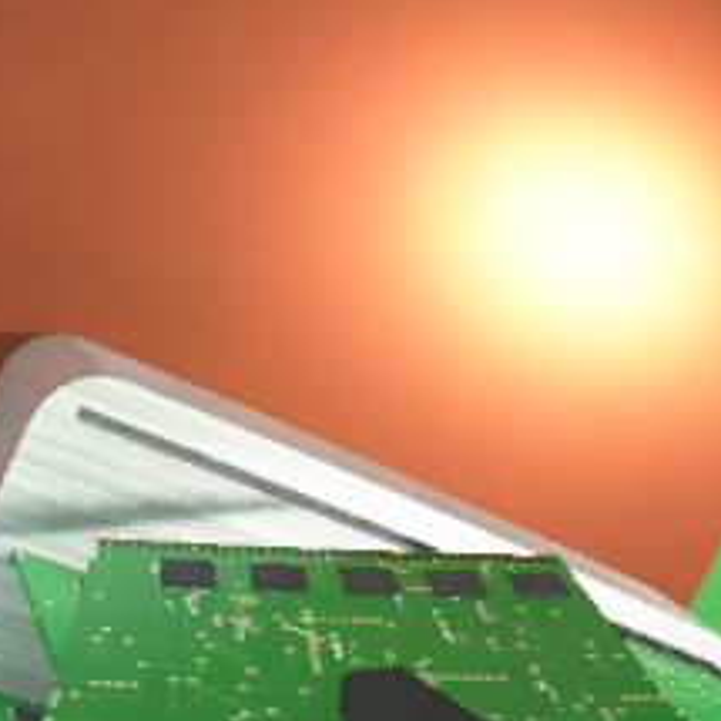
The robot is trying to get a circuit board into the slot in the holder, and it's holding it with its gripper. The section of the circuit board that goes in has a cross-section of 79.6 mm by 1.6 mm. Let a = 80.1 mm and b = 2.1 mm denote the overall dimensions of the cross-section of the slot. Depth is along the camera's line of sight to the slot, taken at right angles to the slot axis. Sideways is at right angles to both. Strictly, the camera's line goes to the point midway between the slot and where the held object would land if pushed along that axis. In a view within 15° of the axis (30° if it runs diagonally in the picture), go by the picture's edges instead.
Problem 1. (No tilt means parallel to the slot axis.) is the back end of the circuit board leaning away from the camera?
no
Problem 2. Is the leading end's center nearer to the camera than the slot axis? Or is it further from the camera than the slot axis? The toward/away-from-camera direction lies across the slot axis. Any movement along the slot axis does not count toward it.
Further
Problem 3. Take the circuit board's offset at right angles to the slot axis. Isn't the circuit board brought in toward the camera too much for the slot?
No
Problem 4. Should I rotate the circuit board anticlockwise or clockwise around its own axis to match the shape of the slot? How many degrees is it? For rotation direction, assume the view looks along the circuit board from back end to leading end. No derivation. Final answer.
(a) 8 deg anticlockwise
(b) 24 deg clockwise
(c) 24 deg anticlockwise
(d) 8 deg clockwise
b
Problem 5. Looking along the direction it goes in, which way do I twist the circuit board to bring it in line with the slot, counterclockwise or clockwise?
Twist it 24° clockwise.
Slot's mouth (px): (276, 491)
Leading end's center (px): (333, 552)
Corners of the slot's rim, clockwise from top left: (88, 410), (434, 548), (429, 558), (83, 422)
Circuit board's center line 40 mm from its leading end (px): (366, 668)
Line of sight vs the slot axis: 31 deg
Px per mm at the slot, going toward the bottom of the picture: 5.6
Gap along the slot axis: 19.1 mm
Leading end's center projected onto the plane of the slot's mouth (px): (289, 511)
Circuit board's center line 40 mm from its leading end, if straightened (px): (455, 670)
